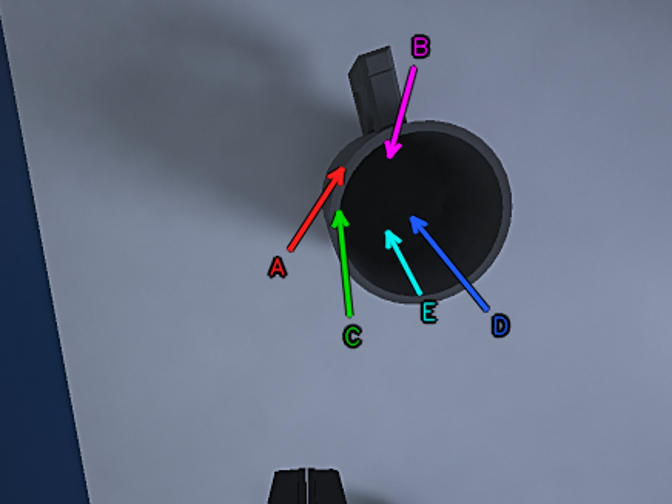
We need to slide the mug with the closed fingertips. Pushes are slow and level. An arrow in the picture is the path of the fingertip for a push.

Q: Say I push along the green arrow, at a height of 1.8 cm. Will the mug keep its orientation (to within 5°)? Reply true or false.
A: false
